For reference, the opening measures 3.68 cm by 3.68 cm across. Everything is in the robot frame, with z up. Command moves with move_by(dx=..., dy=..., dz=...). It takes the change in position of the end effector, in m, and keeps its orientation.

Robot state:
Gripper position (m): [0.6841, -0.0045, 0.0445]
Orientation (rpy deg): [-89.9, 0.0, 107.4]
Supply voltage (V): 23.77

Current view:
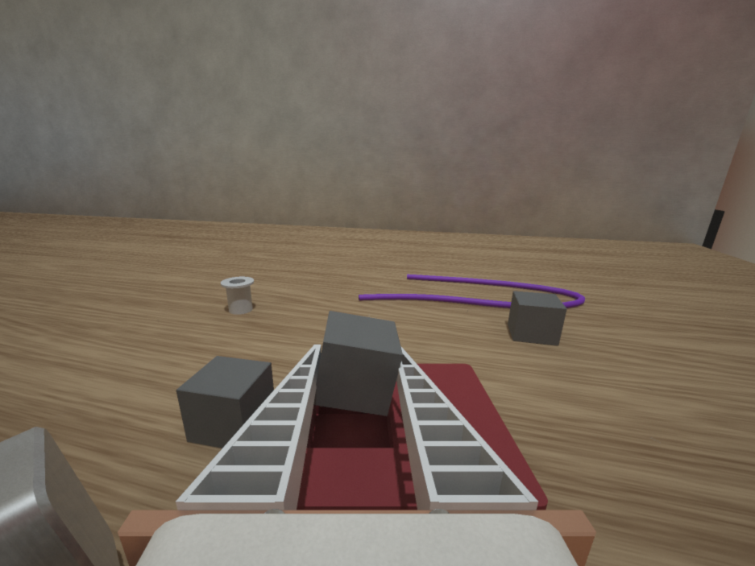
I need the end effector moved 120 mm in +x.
move_by(dx=0.1200, dy=0.0000, dz=0.0000)
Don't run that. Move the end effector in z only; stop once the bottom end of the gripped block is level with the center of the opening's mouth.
move_by(dx=0.0000, dy=0.0000, dz=-0.0138)
